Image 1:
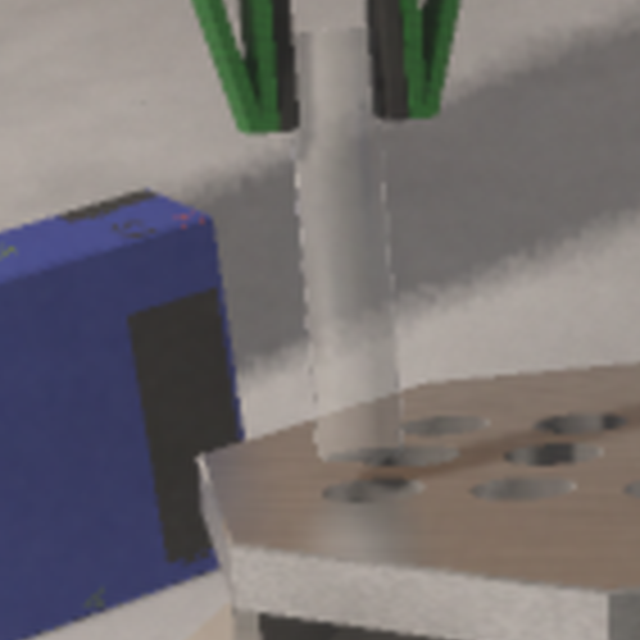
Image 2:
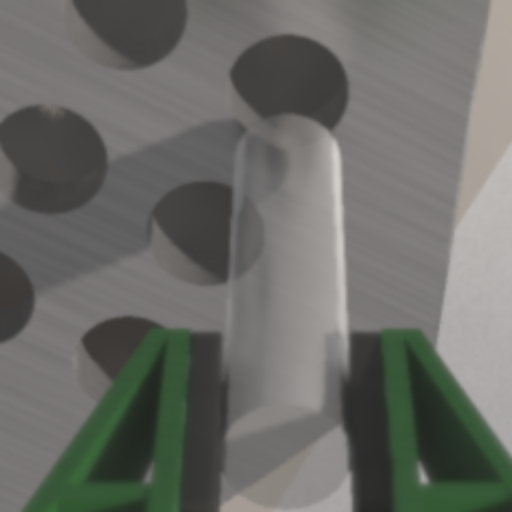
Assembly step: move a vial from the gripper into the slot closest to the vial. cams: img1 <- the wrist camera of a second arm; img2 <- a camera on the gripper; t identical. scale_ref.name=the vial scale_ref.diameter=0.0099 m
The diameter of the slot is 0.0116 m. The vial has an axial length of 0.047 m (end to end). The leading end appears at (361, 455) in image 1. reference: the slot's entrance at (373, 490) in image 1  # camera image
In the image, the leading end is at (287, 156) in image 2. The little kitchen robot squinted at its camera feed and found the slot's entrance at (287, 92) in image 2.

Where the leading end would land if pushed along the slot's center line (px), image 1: (362, 480)
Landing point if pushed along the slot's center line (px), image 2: (287, 143)
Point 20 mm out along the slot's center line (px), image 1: (361, 312)
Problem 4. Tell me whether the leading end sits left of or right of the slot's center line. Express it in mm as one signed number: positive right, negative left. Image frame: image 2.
-0.1
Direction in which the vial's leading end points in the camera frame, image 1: [0.09, 0.98, 0.20]
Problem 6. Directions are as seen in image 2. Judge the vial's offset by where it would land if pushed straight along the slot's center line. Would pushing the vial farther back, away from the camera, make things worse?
Yes
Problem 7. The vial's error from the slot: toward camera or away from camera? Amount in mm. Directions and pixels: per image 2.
Away from camera, 5.3 mm.
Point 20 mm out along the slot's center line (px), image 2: (288, 185)
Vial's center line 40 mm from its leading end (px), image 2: (285, 401)
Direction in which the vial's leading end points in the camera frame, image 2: [0.00, -0.56, 0.83]
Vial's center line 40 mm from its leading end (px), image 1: (333, 97)
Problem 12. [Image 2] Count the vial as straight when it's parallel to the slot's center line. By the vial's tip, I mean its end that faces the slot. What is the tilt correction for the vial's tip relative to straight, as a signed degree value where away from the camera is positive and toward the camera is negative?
+3°
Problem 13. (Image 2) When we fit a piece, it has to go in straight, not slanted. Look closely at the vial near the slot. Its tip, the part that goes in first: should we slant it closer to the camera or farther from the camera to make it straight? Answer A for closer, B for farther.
B
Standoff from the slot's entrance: 3.0 mm
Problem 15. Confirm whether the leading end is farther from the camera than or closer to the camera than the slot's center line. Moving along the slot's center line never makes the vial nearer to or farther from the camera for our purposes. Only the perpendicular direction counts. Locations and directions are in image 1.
Farther
